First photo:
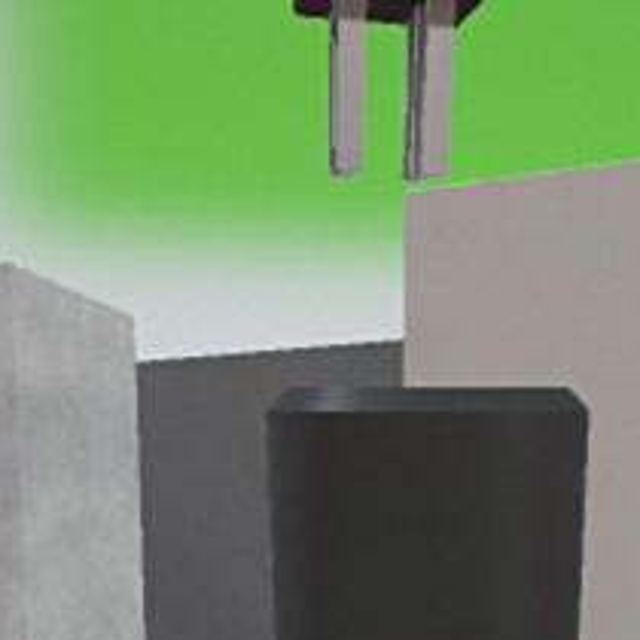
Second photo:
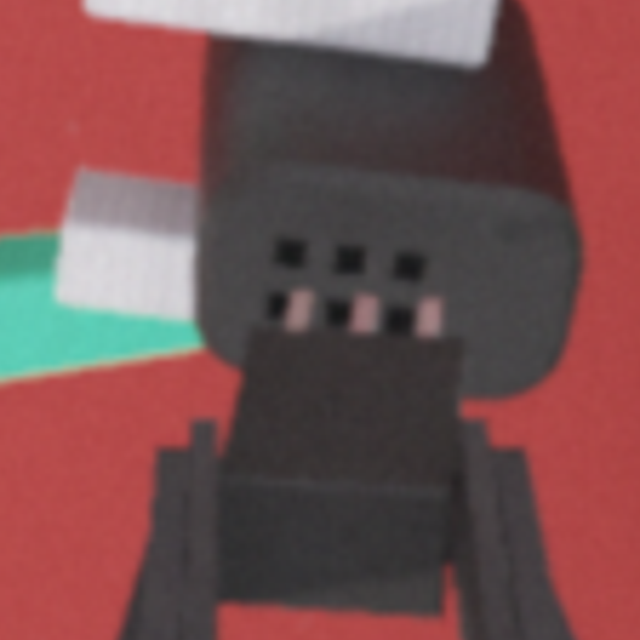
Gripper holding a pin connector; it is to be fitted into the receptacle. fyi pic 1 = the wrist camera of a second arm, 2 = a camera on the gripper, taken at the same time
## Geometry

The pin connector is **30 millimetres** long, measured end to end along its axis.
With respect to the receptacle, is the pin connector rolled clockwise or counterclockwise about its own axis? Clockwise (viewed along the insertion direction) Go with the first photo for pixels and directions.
counterclockwise
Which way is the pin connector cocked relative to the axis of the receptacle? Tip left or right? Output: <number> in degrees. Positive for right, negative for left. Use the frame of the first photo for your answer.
-3
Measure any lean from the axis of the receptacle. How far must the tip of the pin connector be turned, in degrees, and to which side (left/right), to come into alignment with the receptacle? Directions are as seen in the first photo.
3 degrees, right
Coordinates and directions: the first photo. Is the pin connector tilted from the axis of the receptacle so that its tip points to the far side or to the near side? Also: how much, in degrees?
far side, 6°
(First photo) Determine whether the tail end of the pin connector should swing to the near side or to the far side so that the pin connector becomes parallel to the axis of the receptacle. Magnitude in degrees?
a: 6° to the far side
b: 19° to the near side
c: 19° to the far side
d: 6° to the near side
a
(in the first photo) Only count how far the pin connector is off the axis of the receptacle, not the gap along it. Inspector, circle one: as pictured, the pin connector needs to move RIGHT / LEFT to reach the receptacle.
Right
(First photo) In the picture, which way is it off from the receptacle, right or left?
left
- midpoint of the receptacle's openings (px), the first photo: [428, 387]
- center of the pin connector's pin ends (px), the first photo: [383, 175]
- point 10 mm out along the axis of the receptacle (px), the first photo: [428, 221]
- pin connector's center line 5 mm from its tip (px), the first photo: [386, 83]
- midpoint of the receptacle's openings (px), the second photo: [347, 289]
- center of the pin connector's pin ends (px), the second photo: [366, 332]
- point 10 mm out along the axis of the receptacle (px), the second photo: [350, 346]
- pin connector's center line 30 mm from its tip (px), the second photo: [332, 547]
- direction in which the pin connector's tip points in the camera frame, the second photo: [0.11, -0.58, 0.81]
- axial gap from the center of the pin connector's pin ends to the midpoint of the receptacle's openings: 13 mm
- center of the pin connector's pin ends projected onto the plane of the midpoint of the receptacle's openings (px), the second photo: [360, 259]
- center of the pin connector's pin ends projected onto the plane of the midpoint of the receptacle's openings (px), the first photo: [385, 387]
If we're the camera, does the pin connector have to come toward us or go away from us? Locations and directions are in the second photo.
away from us
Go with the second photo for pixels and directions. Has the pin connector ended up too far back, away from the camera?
No
